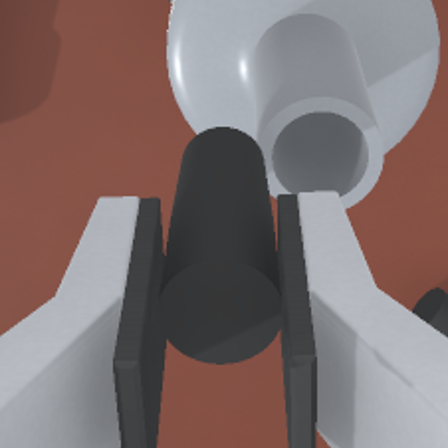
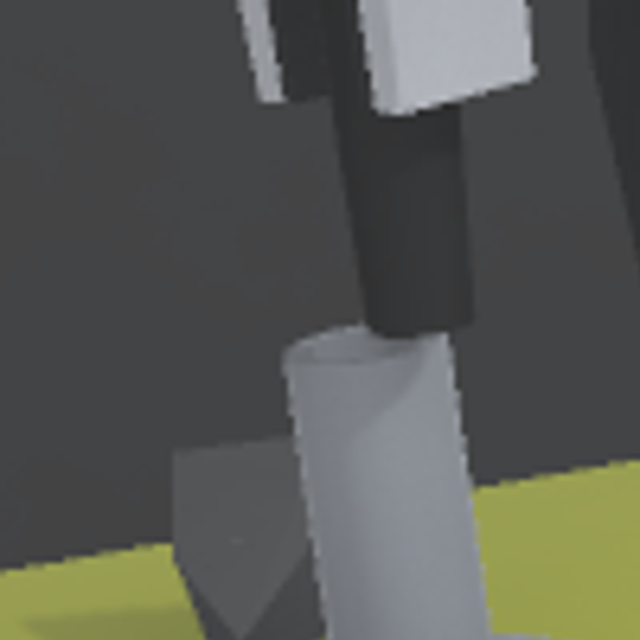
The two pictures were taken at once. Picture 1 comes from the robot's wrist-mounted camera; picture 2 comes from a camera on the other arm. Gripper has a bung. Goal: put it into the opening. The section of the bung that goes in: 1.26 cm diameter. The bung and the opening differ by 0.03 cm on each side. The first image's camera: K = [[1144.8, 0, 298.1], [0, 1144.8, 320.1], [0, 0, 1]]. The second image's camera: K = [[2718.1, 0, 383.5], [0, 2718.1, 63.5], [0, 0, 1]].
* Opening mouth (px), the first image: x=320, y=157
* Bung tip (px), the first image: x=223, y=165
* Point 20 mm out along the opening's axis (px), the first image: x=331, y=224
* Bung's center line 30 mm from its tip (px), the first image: x=221, y=284
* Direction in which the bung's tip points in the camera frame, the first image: [-0.05, -0.55, 0.83]
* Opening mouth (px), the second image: x=365, y=343
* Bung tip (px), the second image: x=421, y=325
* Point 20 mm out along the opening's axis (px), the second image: x=336, y=157
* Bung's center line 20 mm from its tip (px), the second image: x=398, y=129
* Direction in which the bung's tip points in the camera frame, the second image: [0.12, 0.99, 0.12]
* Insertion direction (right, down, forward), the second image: [0.15, 0.98, 0.13]
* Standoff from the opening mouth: 3.7 mm
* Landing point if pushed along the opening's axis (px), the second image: x=426, y=360
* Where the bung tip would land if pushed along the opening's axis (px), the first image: x=223, y=153

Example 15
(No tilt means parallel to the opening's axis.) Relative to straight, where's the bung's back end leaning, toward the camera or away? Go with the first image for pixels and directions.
It's leaning away from the camera.

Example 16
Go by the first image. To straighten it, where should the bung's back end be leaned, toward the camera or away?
It should be leaned toward the camera.

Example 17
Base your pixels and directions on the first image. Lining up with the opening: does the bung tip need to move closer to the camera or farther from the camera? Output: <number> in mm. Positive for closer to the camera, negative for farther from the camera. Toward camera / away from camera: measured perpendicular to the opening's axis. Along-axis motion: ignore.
-1.6

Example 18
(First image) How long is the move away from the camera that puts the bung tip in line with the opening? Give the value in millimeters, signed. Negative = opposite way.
1.6

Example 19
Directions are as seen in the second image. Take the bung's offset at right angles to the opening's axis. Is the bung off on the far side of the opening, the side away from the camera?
No

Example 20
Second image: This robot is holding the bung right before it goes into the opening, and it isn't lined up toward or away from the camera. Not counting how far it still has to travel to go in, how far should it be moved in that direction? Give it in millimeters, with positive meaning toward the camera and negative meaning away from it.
-11.7 mm
